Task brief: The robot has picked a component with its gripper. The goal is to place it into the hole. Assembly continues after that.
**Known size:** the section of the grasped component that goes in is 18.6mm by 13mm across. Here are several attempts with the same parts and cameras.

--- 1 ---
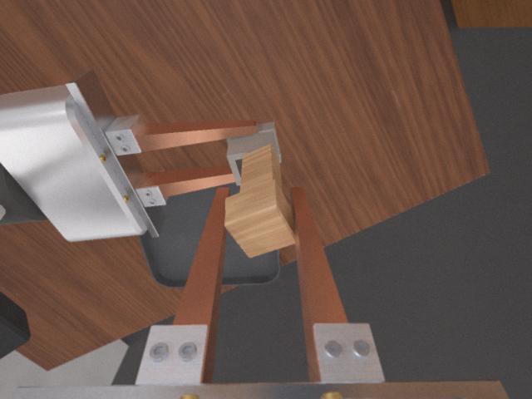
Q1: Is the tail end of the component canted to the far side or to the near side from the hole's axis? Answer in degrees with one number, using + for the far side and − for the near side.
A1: 0.0
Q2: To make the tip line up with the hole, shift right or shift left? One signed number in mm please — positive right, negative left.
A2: -4
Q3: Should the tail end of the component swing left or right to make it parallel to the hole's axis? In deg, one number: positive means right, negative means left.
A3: 0.0
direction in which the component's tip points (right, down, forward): [-0.02, -0.65, 0.76]
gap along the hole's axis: 3 mm

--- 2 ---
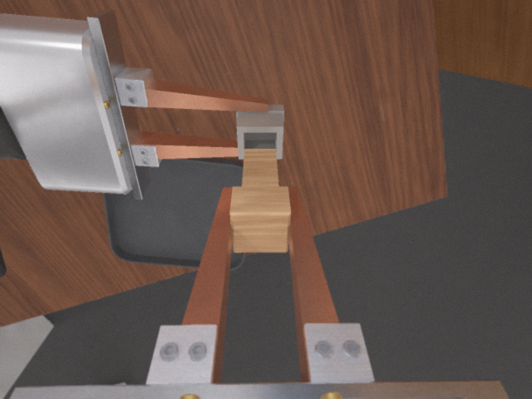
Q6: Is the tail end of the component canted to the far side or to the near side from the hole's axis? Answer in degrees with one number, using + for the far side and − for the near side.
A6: 0.0
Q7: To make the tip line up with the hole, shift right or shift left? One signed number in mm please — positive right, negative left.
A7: 0
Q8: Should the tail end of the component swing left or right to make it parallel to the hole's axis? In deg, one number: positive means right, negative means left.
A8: 0.0
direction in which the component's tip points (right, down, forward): [-0.02, -0.65, 0.76]
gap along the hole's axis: 17 mm

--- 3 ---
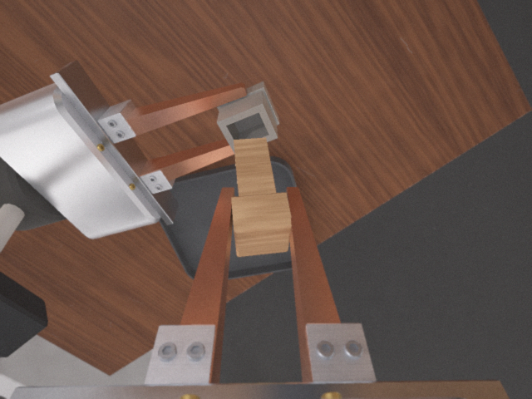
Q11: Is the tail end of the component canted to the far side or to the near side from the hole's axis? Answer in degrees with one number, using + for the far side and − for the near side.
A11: 13.9
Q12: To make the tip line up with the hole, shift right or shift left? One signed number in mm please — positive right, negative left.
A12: -2
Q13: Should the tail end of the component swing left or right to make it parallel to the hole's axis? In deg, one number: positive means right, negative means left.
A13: -7.6
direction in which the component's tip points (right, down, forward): [-0.13, -0.81, 0.57]
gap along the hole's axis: 10 mm

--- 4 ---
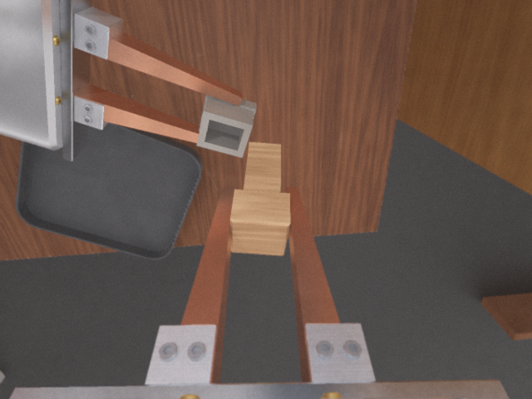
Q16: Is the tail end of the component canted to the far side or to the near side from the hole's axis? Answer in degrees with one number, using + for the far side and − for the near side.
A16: 8.0
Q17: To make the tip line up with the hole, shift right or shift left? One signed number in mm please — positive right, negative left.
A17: -25
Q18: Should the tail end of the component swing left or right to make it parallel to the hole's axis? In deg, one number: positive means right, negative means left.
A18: 2.3
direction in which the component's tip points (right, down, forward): [0.04, -0.75, 0.66]
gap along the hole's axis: 10 mm

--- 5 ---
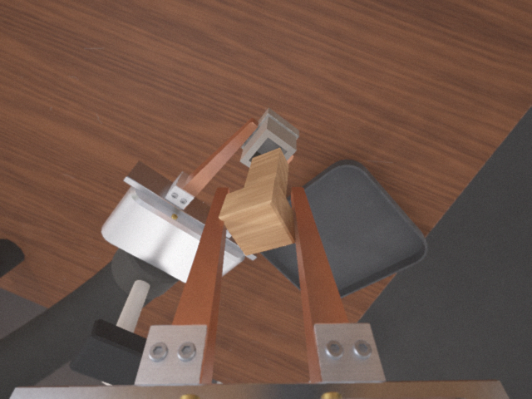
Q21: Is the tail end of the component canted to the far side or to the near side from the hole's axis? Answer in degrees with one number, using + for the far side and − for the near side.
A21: -0.4
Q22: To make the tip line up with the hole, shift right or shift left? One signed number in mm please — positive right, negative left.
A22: -2
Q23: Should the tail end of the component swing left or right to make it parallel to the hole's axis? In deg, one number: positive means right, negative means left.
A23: 2.4
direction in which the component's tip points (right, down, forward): [0.11, -0.59, 0.80]
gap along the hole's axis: 11 mm

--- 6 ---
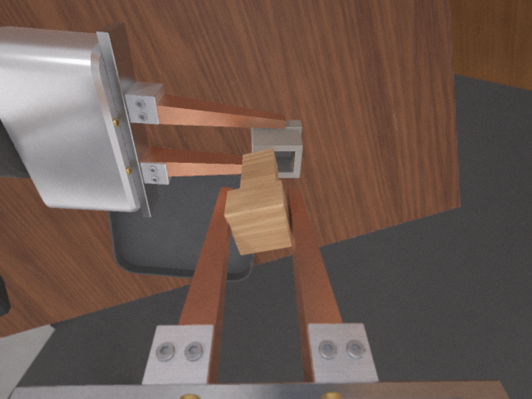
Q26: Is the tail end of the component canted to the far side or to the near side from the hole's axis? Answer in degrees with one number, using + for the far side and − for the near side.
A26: -3.0
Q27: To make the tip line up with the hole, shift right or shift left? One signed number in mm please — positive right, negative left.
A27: 10
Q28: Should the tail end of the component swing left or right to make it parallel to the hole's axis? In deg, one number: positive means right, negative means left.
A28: -0.1
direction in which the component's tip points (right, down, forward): [-0.02, -0.61, 0.79]
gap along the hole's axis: 1 mm

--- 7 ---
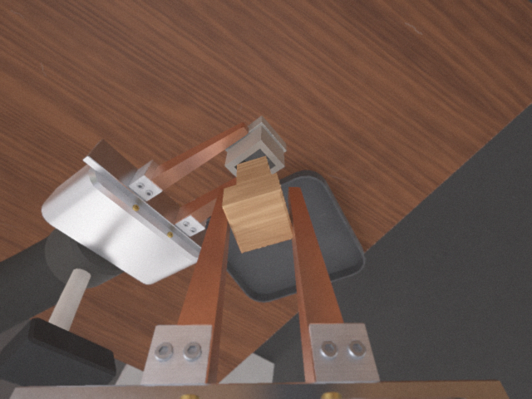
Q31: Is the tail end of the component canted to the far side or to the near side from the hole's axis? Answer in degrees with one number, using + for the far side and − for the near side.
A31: -12.1
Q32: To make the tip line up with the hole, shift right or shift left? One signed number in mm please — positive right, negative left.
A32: 0
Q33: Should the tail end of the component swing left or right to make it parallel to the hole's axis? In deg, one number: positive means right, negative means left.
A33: -3.5
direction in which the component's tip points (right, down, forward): [-0.07, -0.46, 0.88]
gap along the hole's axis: 3 mm

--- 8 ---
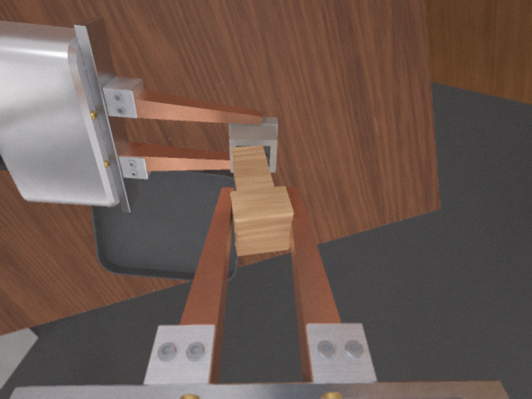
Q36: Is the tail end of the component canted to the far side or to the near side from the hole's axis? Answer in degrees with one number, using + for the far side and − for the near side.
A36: 4.8
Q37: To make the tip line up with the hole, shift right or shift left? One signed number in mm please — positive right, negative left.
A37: 4
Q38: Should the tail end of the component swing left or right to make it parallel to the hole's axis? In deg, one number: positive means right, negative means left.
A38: -8.1
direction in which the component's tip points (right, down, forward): [-0.17, -0.69, 0.71]
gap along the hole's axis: 7 mm
